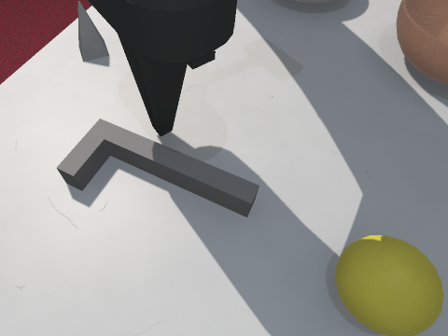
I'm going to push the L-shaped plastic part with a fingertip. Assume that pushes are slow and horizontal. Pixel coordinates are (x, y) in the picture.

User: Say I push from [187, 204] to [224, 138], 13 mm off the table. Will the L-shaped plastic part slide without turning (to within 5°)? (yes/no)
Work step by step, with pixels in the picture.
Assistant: In the picture, it goes mostly up.
The center of mass is at [151, 164].
The push's line passes right of the center of mass.
Pushing up, right of the center of mass, turns it counterclockwise.
Answer: no
